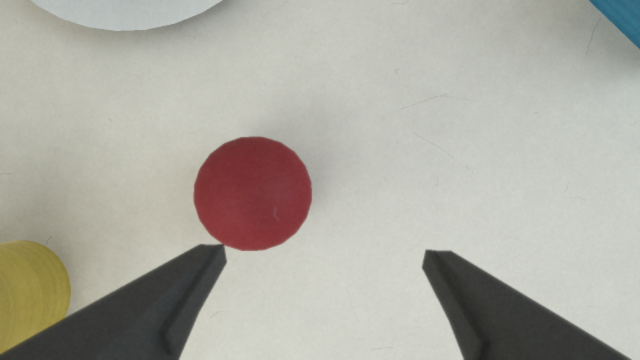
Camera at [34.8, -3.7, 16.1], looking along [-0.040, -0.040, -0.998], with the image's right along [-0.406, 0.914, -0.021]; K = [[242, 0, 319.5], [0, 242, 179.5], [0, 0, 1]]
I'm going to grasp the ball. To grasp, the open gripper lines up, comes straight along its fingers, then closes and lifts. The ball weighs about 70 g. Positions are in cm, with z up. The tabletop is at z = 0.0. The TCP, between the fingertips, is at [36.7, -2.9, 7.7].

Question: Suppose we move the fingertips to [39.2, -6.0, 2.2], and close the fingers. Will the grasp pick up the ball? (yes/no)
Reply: no

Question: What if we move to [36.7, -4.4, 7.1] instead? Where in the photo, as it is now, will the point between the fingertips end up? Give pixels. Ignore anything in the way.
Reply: [286, 233]
